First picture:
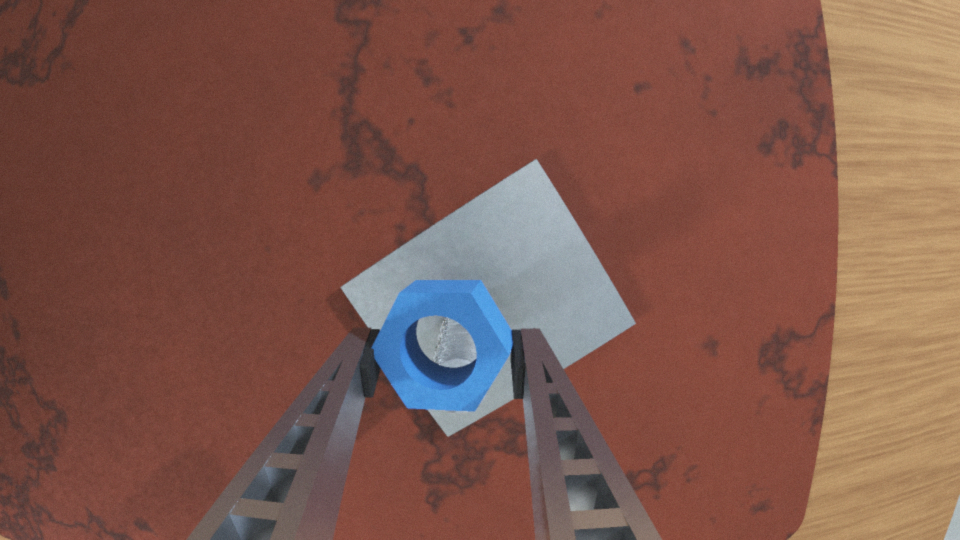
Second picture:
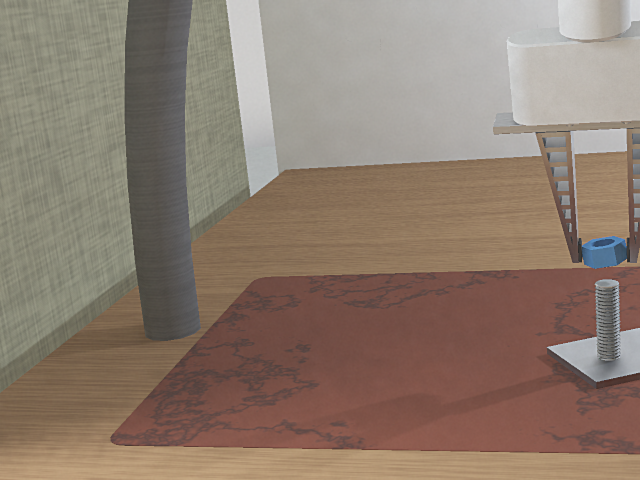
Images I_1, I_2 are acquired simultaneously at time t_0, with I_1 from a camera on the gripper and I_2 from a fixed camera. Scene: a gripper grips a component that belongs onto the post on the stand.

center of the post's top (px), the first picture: [457, 387]
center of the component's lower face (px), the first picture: [450, 334]
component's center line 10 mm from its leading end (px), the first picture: [441, 348]
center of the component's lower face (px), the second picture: [606, 261]
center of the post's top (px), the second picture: [606, 282]
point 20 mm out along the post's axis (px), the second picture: [606, 254]
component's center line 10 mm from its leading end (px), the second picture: [603, 247]
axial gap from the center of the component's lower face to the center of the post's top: 10 mm
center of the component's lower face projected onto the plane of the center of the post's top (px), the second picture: [606, 274]
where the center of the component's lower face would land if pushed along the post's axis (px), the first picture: [452, 323]
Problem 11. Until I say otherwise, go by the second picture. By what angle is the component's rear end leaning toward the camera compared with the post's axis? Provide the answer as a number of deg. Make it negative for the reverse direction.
0.0
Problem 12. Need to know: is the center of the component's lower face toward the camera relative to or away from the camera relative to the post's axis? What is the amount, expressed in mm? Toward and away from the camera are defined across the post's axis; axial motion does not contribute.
away, 17 mm
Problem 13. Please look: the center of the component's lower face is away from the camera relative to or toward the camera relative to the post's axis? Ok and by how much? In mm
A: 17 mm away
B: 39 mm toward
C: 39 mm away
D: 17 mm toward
A
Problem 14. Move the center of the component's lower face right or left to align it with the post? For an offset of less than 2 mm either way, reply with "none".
none
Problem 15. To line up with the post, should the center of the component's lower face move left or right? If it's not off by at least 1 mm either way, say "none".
none
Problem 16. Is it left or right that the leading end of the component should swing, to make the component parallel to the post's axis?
left
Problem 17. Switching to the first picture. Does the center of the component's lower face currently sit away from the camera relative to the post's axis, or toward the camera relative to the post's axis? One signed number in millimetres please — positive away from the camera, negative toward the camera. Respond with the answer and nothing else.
-17
